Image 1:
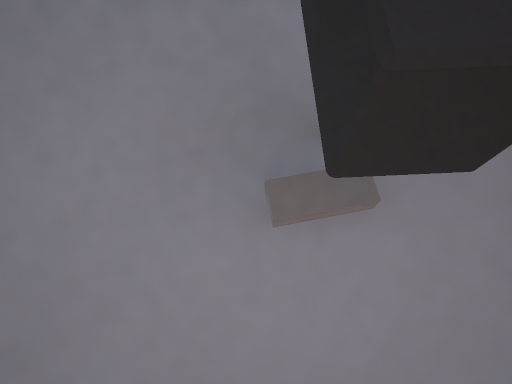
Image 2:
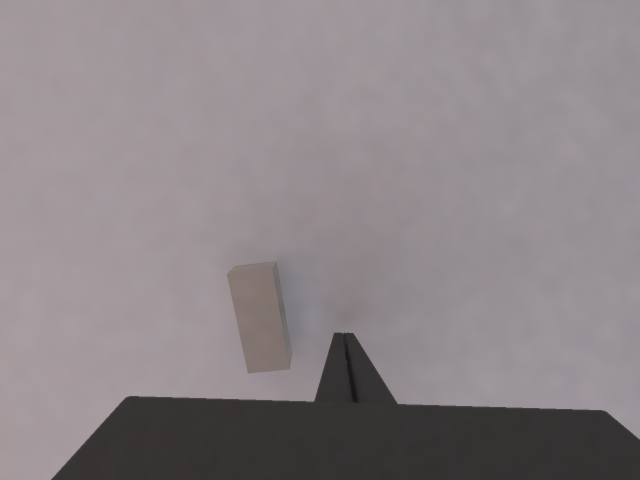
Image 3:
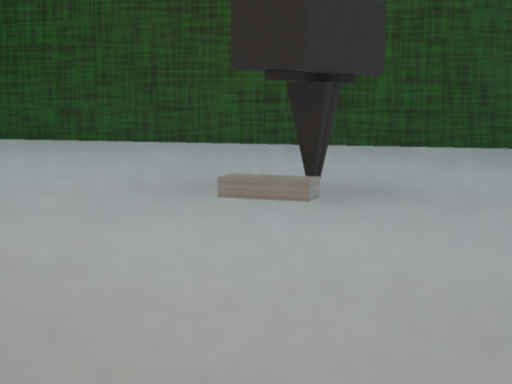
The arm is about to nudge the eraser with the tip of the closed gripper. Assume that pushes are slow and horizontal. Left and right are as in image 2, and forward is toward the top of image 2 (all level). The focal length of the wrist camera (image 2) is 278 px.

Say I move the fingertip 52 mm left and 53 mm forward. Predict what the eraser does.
It slides, and turns counterclockwise by about 15° (seen from above).

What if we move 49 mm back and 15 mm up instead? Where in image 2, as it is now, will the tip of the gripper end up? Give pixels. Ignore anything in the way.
[343, 436]

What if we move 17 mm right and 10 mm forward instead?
[375, 319]
